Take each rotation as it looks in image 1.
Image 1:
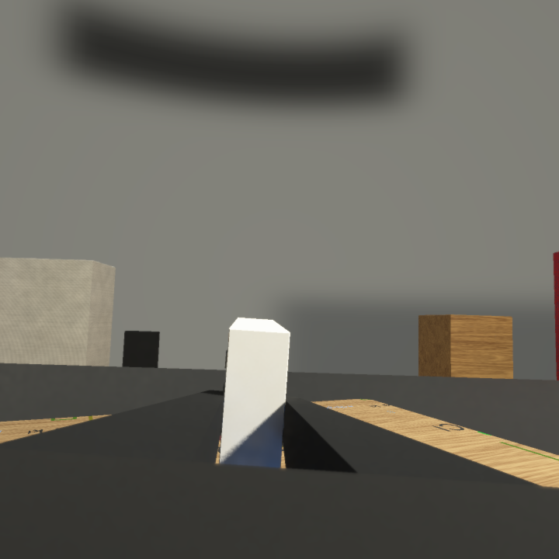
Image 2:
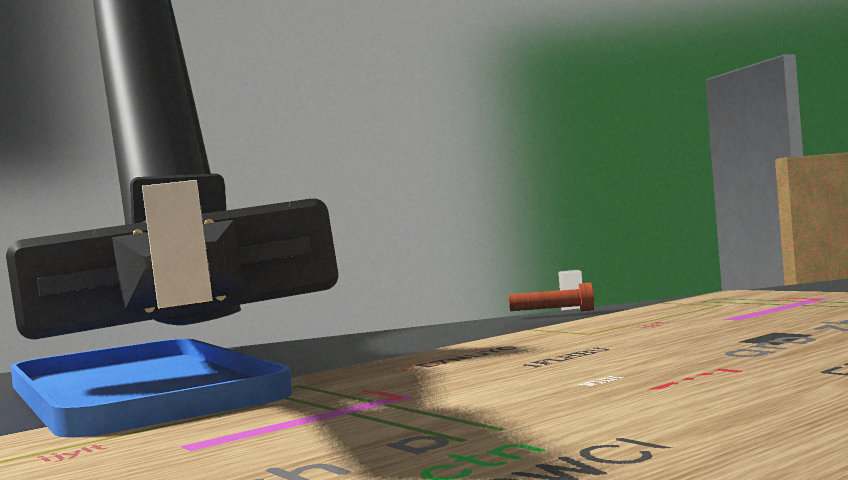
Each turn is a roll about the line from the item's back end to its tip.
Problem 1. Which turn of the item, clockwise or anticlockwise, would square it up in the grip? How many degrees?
1° clockwise

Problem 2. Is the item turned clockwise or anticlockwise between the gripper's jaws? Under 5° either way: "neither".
neither
